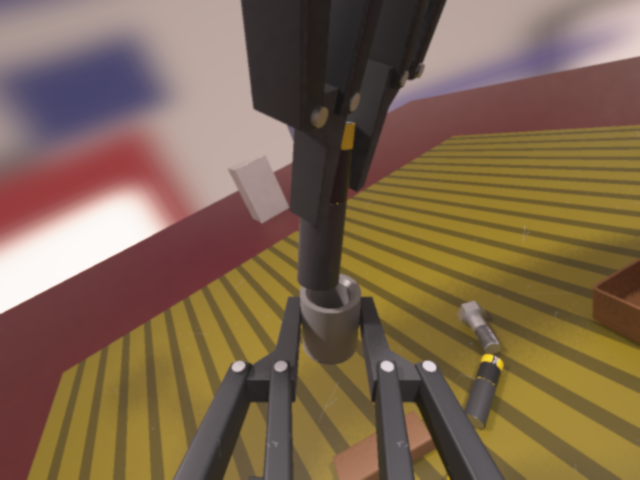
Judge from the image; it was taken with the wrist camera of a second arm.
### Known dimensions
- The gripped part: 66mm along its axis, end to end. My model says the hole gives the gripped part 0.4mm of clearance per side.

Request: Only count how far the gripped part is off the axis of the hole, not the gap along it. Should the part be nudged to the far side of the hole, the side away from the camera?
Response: Yes
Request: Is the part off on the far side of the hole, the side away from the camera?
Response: No
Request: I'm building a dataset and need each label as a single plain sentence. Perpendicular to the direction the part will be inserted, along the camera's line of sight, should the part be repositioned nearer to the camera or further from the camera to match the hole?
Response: It should be repositioned further from the camera.
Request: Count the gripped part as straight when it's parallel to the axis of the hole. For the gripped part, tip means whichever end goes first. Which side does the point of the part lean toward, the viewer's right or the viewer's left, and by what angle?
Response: The viewer's left, 4°
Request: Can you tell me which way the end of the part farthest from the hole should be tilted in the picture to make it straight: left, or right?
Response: Left
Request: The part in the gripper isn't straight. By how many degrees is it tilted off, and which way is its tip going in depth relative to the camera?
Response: 8°, tip toward the camera
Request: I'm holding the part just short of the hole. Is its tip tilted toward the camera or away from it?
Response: Toward the camera.
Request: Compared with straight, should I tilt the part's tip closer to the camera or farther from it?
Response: Farther from the camera.
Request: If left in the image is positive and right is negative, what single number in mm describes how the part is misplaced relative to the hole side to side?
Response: +5.6 mm
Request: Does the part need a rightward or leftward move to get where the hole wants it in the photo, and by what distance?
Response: Rightward, 5.6 mm
